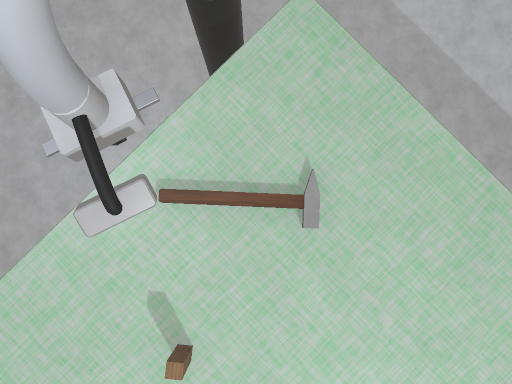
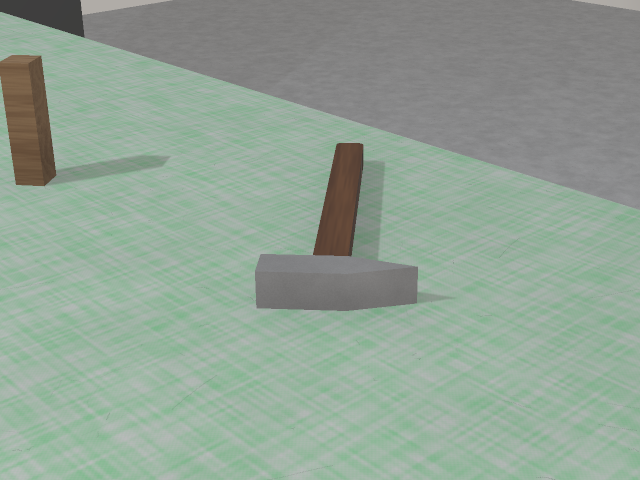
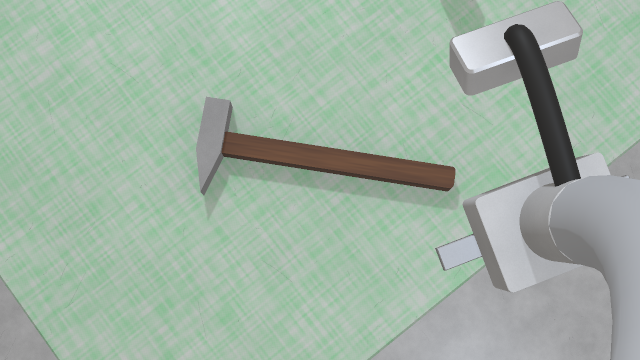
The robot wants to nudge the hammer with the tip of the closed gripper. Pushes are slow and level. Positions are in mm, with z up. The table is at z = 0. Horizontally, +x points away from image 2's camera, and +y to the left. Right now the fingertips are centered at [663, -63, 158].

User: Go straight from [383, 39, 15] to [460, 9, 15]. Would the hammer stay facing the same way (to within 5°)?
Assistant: Yes
